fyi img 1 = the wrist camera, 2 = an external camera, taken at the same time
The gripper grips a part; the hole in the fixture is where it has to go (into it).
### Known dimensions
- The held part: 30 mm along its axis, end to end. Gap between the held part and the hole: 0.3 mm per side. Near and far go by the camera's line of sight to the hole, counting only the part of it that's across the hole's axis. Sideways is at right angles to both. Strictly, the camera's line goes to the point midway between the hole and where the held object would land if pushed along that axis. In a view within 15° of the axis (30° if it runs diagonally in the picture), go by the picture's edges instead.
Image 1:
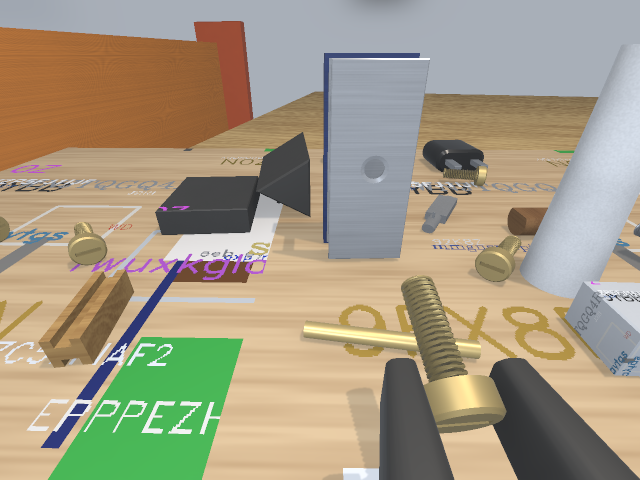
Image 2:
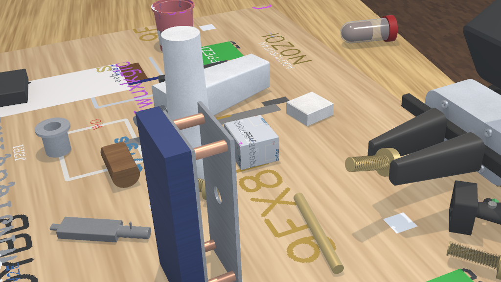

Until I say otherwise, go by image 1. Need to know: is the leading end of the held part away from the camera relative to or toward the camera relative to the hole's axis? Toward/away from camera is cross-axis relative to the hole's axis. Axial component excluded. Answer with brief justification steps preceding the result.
Image 1: tip at [416, 283], hole at [374, 169]
Image 2: tip at [349, 164], hole at [221, 193]
Let g be the gap along the axis, d the offset away from image 1's camera, and s the offset to the right in image 1
s ≈ -4.5 mm
In image 1 it looks 28.8 mm out along the axis: 0.36 g + 0.93 d + 0.04 s = 28.8
In image 2 it looks 66.4 mm out along the axis: 0.96 g - 0.26 d - 0.09 s = 66.4
Solving: g = 69.9 mm, d = 4.1 mm
=> Away
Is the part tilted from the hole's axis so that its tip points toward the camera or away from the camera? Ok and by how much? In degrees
Toward, 16°
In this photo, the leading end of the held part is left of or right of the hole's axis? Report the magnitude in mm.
Left, 4.5 mm
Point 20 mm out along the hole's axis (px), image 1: [384, 186]
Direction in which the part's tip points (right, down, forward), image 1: [-0.07, -0.74, 0.67]
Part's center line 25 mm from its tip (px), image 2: [385, 162]
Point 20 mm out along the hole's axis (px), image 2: [260, 181]
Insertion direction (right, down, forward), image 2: [-0.90, 0.26, -0.35]
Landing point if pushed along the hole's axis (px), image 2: [223, 206]
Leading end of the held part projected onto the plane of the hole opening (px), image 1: [369, 183]
